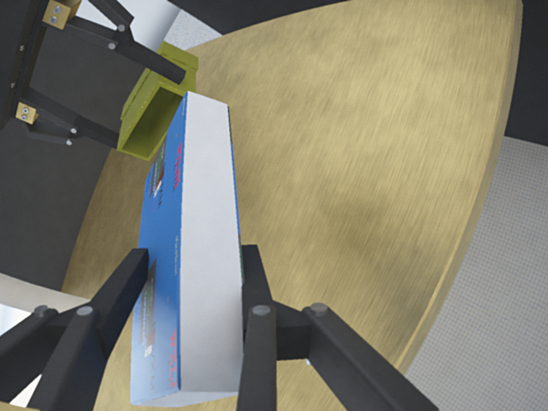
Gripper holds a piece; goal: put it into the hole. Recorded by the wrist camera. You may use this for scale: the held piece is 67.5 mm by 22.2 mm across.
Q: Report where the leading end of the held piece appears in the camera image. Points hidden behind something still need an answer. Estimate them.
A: x=182, y=145

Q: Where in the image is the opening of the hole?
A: x=152, y=125

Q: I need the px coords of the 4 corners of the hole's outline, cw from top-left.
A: x=160, y=86, x=190, y=99, x=147, y=158, x=121, y=149

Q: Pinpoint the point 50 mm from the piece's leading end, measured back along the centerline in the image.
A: x=178, y=221

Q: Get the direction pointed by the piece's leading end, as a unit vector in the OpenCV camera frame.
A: [-0.06, -0.85, 0.52]

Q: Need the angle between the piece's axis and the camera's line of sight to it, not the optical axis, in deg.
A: 42.5°

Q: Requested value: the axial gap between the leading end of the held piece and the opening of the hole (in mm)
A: 62.9 mm

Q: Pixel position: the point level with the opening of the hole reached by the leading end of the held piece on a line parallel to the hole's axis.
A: x=184, y=81

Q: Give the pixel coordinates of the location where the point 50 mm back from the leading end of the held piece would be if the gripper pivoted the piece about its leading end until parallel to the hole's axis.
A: x=182, y=223

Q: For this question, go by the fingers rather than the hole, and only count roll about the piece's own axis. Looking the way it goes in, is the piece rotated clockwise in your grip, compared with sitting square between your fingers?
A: Yes

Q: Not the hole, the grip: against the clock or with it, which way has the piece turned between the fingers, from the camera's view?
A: with

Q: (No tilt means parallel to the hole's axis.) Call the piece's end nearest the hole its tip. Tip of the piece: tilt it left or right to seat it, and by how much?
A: Left by 1.9°

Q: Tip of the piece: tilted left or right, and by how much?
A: Right by 1.9°

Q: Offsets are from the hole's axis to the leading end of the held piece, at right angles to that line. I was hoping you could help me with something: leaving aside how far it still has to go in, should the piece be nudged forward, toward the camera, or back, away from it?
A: back

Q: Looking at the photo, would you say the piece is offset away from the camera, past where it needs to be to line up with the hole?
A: No

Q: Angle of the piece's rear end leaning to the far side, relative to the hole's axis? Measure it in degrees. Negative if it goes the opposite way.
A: -1.6

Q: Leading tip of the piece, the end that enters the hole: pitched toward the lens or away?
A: Away

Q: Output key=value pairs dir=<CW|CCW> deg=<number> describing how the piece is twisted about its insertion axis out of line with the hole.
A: dir=CCW deg=9.2

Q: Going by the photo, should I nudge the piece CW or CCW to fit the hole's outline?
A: Nudge it 9.2° CW.
